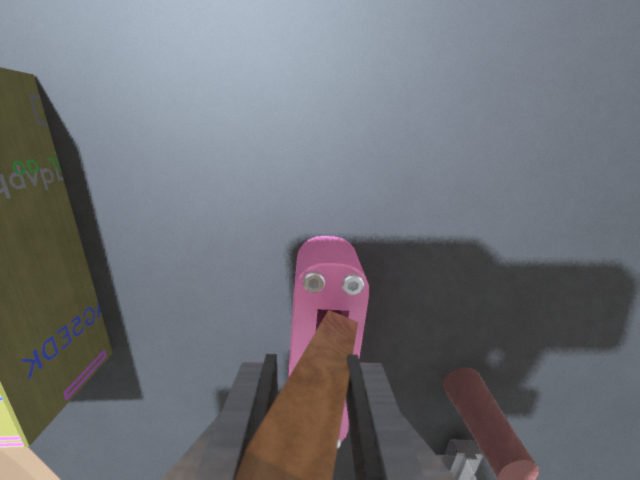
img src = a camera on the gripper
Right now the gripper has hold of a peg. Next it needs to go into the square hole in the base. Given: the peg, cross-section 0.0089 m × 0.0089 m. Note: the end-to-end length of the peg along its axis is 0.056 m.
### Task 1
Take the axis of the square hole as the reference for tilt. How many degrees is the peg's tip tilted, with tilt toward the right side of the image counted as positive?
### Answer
9°
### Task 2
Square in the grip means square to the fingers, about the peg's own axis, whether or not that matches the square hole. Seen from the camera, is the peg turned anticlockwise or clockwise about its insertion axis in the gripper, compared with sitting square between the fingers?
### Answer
Clockwise
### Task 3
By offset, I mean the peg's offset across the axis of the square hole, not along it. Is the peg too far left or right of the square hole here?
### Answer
right
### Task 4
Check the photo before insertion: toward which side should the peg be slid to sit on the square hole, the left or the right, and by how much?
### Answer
The left, 1.4 mm
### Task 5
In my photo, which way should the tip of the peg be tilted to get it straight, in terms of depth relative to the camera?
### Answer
Toward the camera
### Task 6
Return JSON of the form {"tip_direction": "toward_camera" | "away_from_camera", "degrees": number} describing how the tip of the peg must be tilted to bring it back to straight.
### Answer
{"tip_direction": "toward_camera", "degrees": 20}
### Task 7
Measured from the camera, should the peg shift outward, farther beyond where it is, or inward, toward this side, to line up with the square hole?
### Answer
Outward
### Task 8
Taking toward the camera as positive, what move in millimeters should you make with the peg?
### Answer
-0.7 mm
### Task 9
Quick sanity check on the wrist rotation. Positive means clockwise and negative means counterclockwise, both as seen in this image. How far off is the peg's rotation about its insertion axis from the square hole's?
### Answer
14°
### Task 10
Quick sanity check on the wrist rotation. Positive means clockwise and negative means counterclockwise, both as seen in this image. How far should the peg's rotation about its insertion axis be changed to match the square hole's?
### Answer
-14°
